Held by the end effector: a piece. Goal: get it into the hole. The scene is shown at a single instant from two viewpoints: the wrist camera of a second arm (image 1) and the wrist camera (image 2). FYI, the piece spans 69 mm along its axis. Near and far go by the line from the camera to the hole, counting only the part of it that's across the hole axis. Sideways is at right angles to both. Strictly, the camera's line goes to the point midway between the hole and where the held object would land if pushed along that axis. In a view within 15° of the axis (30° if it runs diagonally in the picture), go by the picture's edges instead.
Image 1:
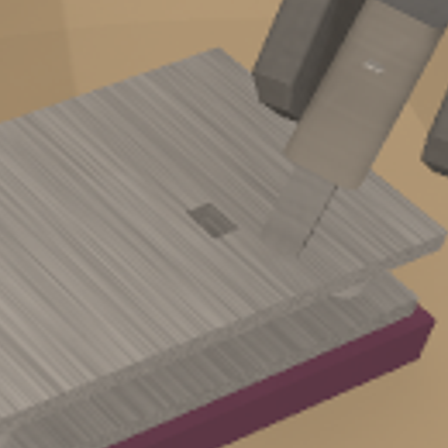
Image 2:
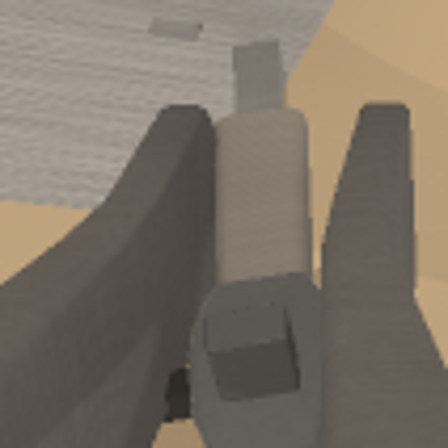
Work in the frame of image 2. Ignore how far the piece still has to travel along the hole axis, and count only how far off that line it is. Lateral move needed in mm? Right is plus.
-7.0 mm
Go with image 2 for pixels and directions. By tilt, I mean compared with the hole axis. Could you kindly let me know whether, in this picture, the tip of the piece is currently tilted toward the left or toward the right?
The tip is tilted toward the left.
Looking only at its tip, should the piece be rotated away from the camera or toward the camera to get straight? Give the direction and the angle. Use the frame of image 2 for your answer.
Toward the camera, 14.5°
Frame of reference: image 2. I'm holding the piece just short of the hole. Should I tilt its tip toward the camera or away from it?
Toward the camera.
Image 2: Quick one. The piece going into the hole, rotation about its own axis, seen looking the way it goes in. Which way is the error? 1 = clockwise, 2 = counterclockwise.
2
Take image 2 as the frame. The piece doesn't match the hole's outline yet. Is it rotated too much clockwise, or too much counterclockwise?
It's rotated too much counterclockwise.
